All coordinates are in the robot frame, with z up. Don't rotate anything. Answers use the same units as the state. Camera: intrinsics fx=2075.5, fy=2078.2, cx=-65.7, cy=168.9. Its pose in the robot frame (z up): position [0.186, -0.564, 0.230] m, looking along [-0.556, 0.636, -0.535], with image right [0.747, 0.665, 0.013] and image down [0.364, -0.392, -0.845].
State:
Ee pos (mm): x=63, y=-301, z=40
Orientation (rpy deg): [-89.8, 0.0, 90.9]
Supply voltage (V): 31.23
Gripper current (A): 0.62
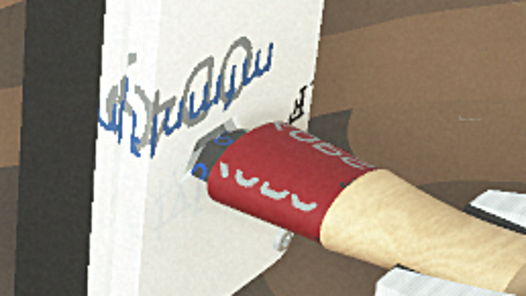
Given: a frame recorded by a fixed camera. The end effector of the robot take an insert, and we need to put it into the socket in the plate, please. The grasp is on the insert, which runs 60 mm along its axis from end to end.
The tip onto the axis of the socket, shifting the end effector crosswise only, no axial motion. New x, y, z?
x=63, y=-299, z=39
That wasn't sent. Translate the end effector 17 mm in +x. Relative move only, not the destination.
x=17, y=0, z=0
